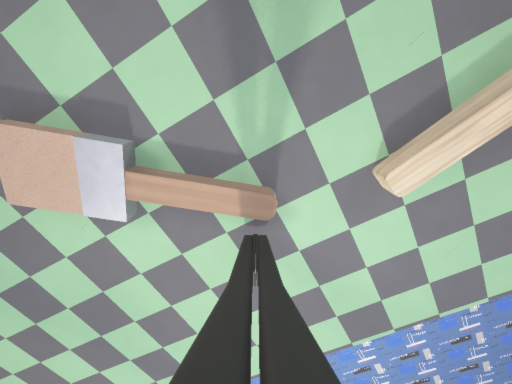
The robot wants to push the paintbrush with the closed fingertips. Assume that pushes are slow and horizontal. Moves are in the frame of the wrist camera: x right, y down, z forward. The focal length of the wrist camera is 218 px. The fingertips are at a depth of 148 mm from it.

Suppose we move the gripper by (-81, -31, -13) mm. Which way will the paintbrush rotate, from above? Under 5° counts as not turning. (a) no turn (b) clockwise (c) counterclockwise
a
